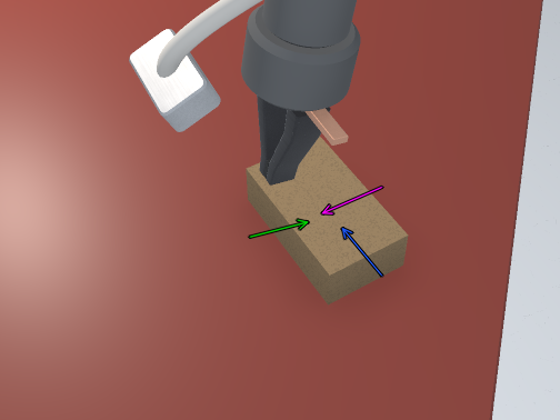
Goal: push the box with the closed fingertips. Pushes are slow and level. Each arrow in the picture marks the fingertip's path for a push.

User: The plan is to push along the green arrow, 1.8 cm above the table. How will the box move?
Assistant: It slides along with almost no turn.
